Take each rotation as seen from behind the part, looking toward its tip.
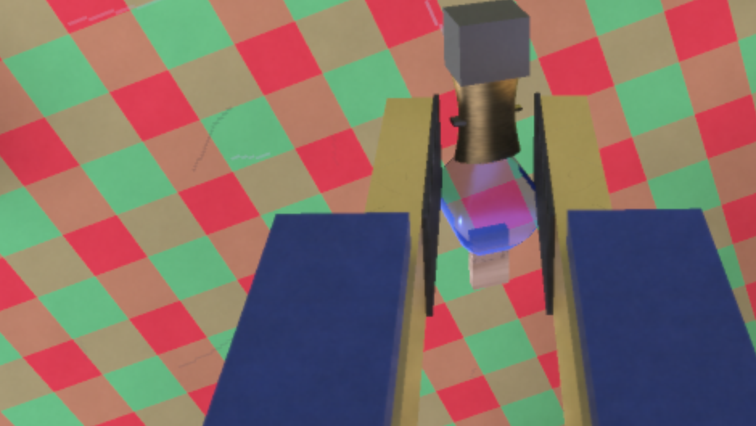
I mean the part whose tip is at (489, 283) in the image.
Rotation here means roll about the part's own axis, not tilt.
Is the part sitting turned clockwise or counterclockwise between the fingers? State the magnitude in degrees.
counterclockwise, 18°
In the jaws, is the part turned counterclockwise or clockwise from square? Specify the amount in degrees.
counterclockwise, 18°
